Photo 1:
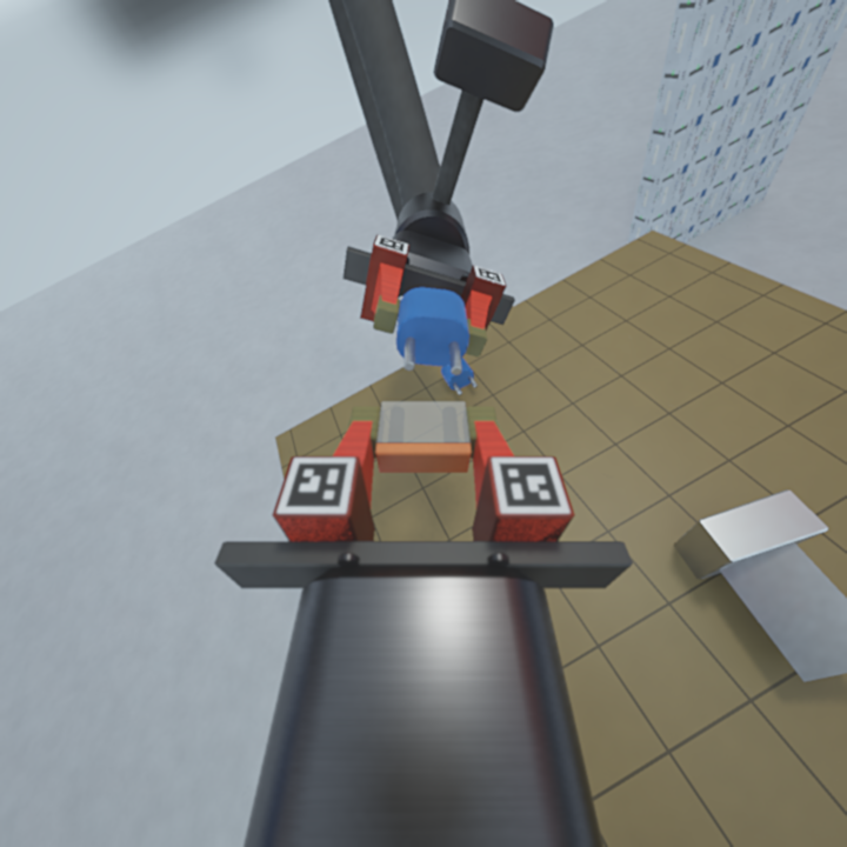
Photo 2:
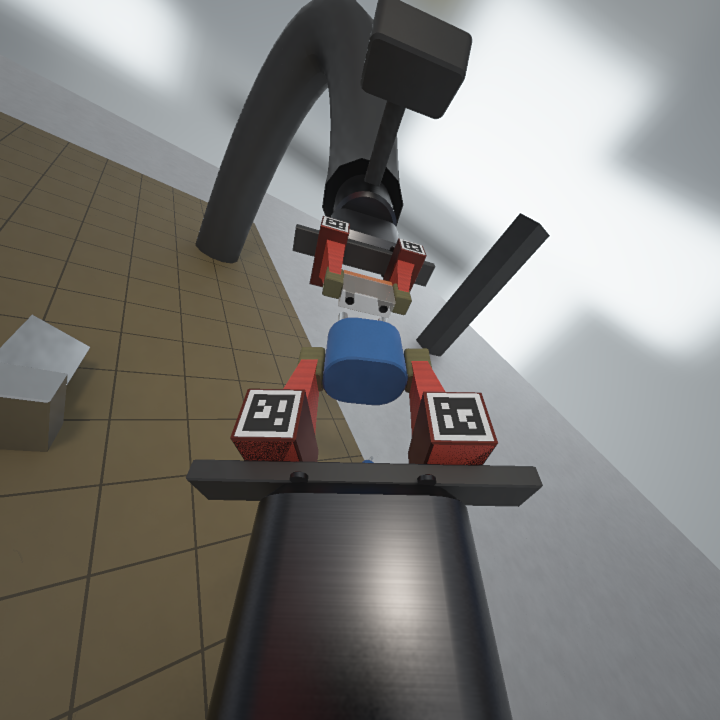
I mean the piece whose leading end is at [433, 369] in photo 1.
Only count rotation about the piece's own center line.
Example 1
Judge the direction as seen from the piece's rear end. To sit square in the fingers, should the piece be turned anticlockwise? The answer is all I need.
yes
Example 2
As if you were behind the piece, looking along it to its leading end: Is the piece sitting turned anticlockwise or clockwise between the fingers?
clockwise
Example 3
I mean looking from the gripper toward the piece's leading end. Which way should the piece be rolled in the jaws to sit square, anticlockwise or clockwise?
anticlockwise
